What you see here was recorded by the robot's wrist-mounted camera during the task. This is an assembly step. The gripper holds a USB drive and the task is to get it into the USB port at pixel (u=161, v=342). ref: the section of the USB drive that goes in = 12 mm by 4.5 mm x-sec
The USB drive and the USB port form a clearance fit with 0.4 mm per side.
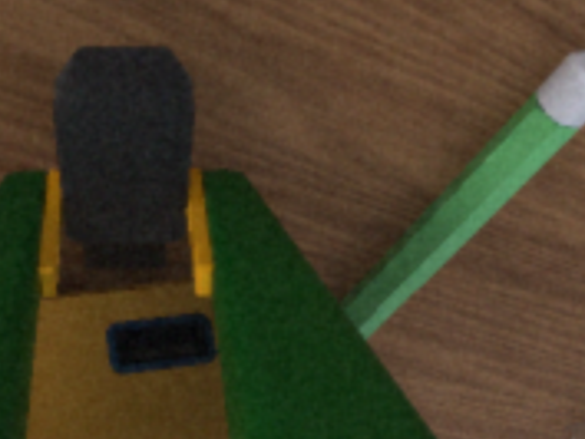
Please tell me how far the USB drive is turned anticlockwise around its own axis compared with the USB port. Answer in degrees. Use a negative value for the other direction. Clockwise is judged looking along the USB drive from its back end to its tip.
-7.5
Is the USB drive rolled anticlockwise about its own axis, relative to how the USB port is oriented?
No
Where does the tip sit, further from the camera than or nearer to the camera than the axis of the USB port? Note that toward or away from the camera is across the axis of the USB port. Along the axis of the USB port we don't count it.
Further
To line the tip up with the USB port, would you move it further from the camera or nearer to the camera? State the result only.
Nearer
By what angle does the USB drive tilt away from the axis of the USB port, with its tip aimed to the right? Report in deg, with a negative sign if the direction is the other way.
+1.0
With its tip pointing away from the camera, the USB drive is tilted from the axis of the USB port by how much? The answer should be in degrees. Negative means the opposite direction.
+2.6
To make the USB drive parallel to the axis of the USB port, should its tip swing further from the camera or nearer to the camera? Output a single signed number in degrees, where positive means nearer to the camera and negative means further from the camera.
+2.6
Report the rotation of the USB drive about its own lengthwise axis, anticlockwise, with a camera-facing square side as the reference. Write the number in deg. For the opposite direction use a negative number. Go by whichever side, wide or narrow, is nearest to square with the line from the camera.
0.0
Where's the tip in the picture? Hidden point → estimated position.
[125, 255]
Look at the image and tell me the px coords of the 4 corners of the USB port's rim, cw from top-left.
[113, 330], [202, 319], [209, 355], [118, 366]
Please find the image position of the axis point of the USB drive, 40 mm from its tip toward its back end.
[123, 95]
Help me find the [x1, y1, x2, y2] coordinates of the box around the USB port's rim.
[113, 319, 209, 366]
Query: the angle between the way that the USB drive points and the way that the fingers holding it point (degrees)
64.2°
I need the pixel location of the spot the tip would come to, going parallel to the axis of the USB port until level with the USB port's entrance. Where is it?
[125, 260]
